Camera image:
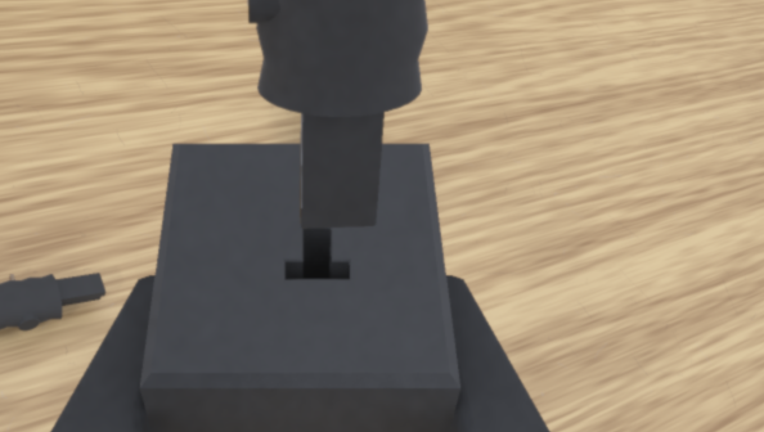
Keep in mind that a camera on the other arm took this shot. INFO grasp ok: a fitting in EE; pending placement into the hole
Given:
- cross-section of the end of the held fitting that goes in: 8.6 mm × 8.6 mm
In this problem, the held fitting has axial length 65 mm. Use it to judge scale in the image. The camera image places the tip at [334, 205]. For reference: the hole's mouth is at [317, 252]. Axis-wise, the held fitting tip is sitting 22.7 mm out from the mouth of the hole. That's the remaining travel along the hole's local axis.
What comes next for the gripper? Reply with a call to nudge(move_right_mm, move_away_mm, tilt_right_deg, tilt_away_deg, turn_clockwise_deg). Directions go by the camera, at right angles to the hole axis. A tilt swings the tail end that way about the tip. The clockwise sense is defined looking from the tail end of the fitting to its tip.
nudge(-2.1, 10.0, 0, -12, 4)
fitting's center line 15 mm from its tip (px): [339, 96]
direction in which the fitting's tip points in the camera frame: [-0.01, 0.81, 0.59]
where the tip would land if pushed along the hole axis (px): [330, 311]
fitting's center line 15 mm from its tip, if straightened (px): [338, 114]
